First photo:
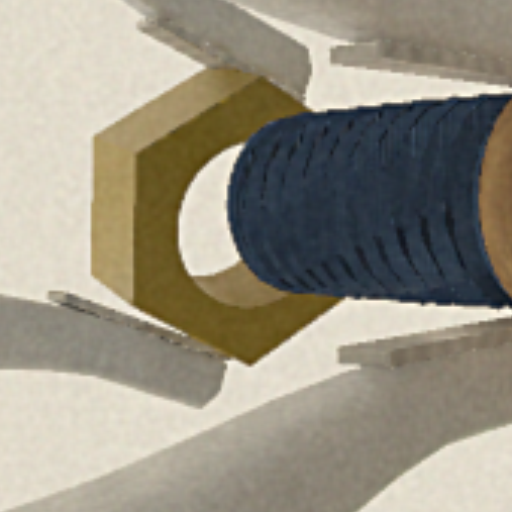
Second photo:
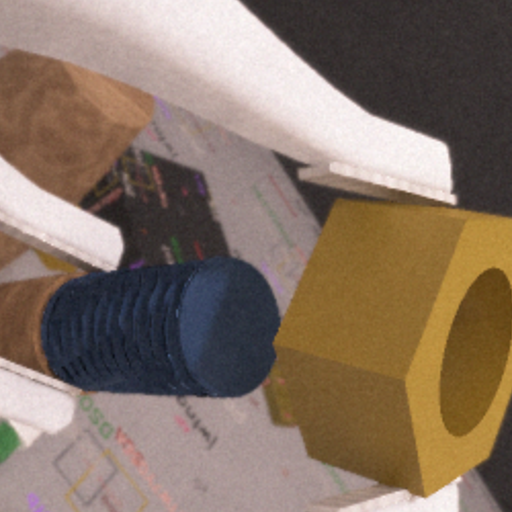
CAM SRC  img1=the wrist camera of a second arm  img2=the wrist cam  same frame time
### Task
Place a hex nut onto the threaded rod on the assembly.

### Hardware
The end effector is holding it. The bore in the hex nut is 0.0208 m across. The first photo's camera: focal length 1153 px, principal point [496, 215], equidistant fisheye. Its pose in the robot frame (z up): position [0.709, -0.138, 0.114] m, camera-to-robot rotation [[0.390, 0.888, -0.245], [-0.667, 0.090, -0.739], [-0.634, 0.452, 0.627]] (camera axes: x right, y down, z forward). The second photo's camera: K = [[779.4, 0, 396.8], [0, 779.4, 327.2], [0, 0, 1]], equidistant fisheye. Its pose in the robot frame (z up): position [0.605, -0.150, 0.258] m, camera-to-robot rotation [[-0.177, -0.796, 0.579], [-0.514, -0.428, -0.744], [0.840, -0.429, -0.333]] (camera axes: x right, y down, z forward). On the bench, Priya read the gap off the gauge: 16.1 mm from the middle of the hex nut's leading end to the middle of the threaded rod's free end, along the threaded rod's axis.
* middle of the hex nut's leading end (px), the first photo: [255, 225]
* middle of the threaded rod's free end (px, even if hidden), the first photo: [295, 204]
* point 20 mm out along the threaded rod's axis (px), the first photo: [196, 206]
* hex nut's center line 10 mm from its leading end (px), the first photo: [223, 210]
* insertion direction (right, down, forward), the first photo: [0.74, 0.00, -0.67]
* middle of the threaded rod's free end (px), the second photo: [236, 327]
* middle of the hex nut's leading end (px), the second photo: [360, 323]
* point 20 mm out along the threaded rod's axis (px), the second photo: [353, 323]
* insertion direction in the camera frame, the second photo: [-0.83, 0.03, 0.56]
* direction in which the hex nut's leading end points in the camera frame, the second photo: [-0.86, -0.21, 0.46]
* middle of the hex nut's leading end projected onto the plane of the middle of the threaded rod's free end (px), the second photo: [269, 326]
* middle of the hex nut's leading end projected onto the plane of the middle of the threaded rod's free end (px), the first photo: [339, 225]

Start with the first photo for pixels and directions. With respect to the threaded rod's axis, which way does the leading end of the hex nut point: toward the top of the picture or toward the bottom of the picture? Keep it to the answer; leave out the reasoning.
down

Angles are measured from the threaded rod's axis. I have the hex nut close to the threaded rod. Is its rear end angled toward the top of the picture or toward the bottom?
Top

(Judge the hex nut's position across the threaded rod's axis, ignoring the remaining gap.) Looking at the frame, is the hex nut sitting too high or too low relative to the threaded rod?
Too low

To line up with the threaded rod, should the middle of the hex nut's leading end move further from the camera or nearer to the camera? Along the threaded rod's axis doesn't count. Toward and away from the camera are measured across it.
nearer

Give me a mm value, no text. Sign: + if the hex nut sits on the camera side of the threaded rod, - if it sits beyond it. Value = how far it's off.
-6

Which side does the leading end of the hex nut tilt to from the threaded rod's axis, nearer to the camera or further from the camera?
nearer

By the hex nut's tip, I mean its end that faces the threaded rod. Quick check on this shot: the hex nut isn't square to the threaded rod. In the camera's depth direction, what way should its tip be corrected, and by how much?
Away from the camera, 10°
